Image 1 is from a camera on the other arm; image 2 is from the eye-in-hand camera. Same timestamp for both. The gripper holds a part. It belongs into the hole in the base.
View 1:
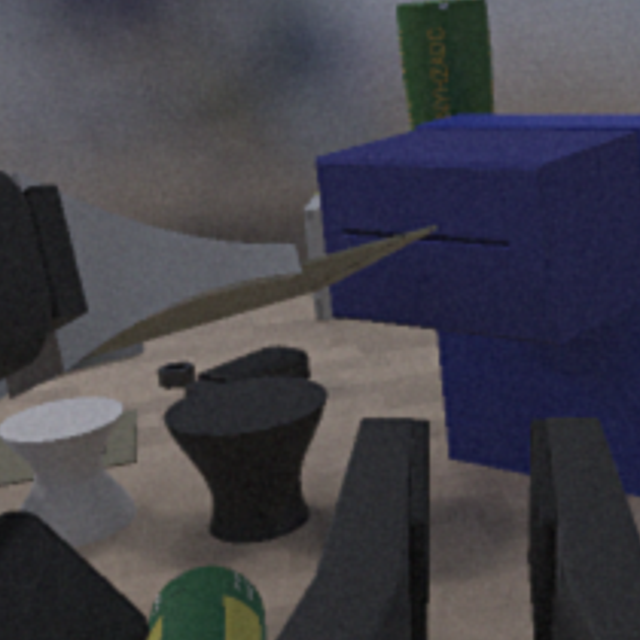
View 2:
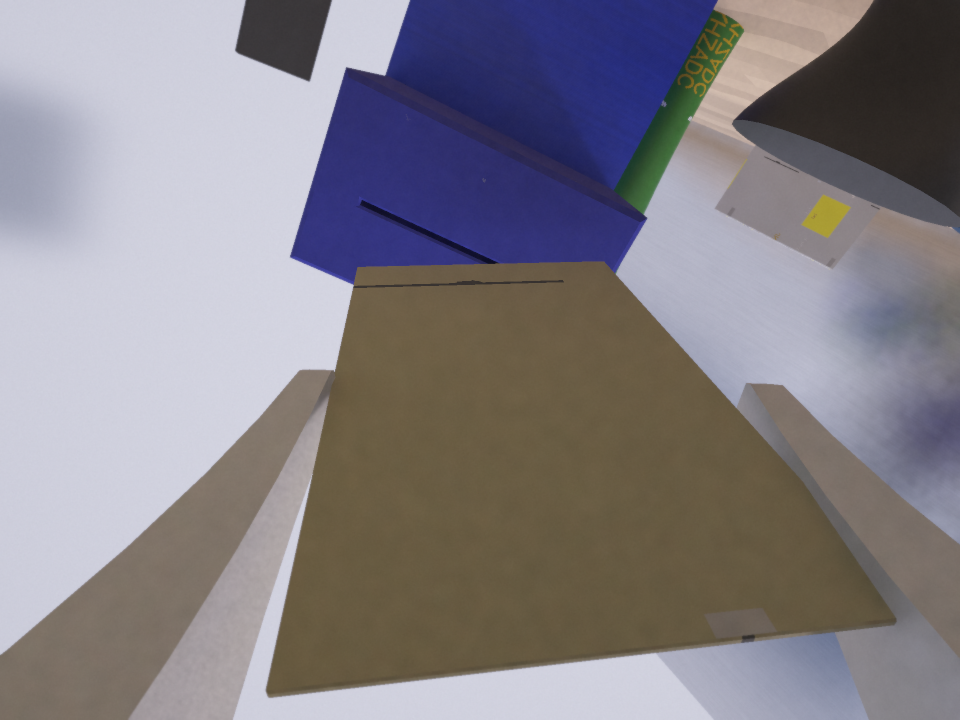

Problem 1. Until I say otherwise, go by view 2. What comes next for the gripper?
Swing the part's rear end 9° left and 5° up in the image, pivoting on its tip. Roll it 24° clockwise, as seen from its rear end. Move the part 5 mm left and 1 mm down in the image. Then guide it straight in.
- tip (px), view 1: (375, 259)
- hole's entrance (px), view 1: (420, 238)
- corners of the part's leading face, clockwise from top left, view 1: (322, 286), (433, 227), (434, 230), (323, 289)
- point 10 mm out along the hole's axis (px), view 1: (396, 247)
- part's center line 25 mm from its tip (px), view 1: (295, 282)
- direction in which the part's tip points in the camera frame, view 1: [0.72, -0.14, 0.68]
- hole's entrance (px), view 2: (466, 251)
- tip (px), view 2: (483, 265)
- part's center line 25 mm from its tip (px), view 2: (501, 316)
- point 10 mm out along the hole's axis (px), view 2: (463, 262)
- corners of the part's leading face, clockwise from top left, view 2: (364, 266), (597, 261), (597, 264), (364, 270)
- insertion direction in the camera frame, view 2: [0.03, -0.44, 0.90]
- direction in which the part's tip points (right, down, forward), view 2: [-0.13, -0.51, 0.85]
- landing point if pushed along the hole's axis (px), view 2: (485, 249)
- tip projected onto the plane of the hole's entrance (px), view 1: (409, 246)

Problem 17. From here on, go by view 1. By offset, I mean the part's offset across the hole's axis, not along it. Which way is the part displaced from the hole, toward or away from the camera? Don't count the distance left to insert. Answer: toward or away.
away

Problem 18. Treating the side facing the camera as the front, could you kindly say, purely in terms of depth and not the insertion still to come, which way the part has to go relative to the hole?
Toward the front
